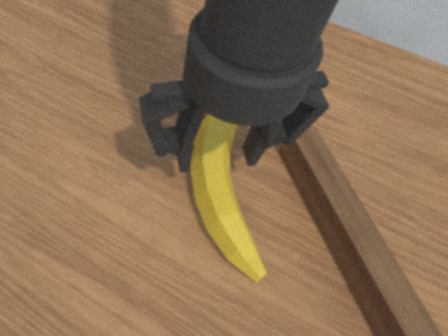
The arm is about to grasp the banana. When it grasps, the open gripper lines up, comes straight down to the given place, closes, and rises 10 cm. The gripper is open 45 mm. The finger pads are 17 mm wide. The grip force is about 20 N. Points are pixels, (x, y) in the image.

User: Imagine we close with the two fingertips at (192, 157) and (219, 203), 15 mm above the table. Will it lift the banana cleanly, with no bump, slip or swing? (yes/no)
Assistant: no
